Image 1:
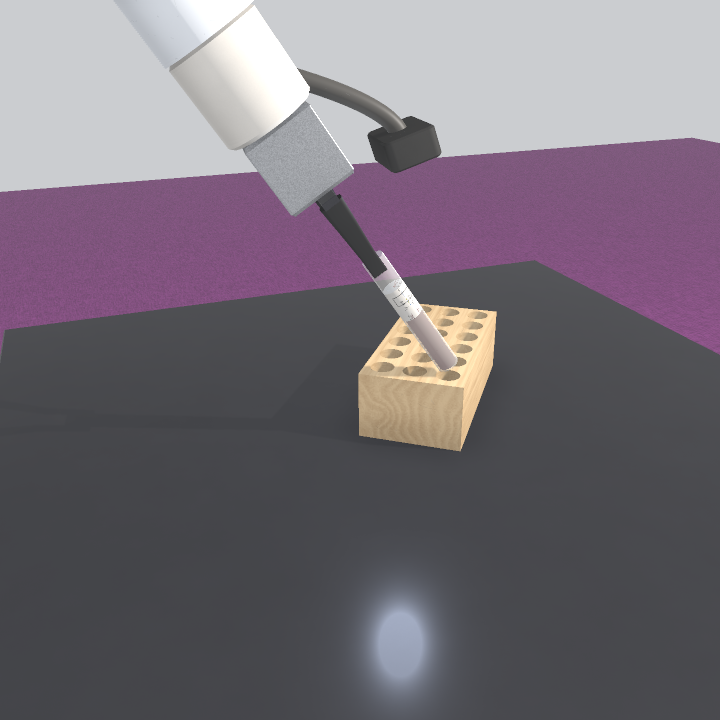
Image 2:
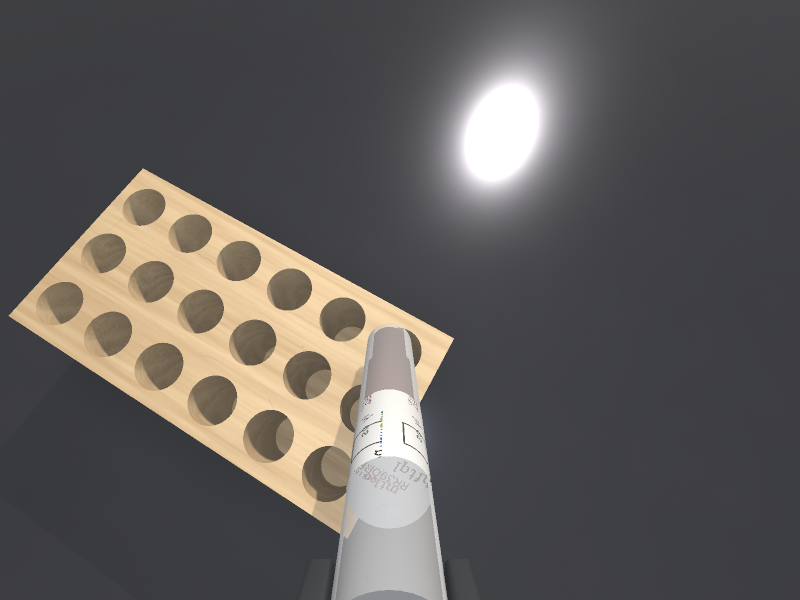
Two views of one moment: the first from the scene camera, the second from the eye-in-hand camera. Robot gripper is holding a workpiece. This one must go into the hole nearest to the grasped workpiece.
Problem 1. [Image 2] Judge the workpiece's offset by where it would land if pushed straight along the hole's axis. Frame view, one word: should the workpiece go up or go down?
down
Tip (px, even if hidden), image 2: [389, 342]
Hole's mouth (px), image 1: [447, 375]
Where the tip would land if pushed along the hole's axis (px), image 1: [448, 373]
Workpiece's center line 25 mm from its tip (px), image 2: [389, 366]
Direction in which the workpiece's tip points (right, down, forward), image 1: [0.56, 0.70, 0.44]
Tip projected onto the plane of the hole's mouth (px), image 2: [389, 346]
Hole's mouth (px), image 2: [398, 350]
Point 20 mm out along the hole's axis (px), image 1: [448, 354]

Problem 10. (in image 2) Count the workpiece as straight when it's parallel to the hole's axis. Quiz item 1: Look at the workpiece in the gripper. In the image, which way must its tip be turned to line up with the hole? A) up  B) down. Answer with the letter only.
B

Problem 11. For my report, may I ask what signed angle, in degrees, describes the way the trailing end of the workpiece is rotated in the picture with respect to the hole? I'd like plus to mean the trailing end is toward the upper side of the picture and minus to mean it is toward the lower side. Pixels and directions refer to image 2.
-34°
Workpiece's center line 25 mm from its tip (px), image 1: [434, 344]
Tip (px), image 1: [448, 364]

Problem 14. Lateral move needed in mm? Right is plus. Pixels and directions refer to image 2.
4 mm

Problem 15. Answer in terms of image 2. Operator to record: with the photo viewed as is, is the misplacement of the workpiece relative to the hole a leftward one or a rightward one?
Leftward
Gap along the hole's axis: 8 mm

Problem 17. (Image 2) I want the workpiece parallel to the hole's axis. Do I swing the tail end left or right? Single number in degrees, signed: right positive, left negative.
0

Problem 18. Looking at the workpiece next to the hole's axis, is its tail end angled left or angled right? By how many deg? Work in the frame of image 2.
0 deg
